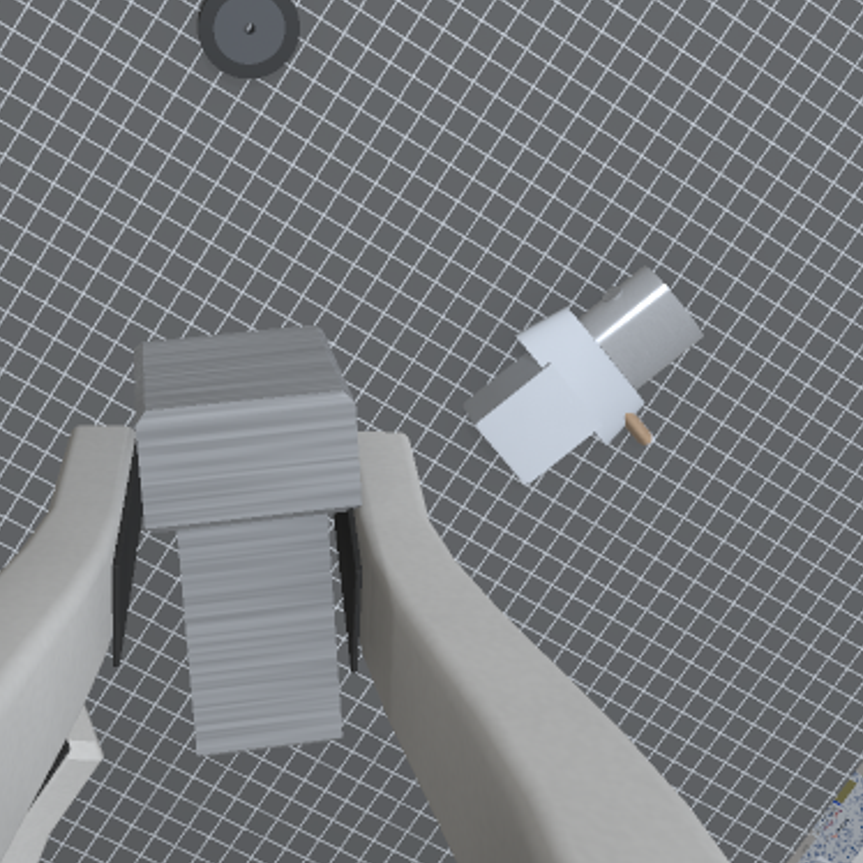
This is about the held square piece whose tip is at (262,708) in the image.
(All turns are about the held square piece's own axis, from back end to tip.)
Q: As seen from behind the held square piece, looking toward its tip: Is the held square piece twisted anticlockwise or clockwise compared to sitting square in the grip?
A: Anticlockwise
